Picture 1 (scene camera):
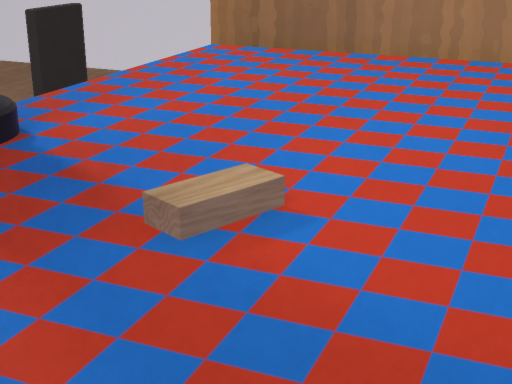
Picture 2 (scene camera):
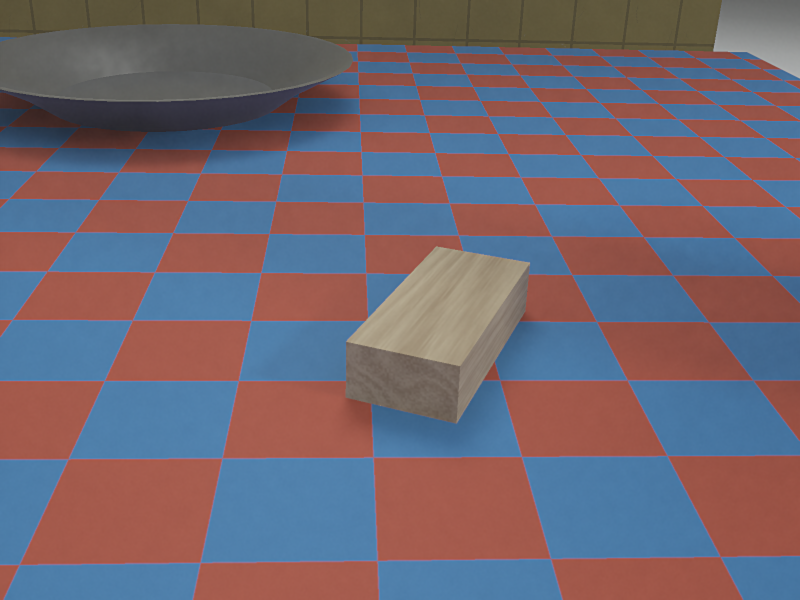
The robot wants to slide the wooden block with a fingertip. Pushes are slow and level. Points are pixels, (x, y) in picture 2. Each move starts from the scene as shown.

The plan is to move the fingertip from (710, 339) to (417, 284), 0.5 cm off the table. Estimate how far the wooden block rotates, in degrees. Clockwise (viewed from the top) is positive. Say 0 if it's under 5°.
-49

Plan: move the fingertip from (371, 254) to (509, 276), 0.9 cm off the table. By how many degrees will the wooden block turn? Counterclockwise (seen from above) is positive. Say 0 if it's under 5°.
-36

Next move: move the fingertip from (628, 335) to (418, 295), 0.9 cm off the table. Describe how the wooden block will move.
It slides, and turns counterclockwise by about 45° (seen from above).
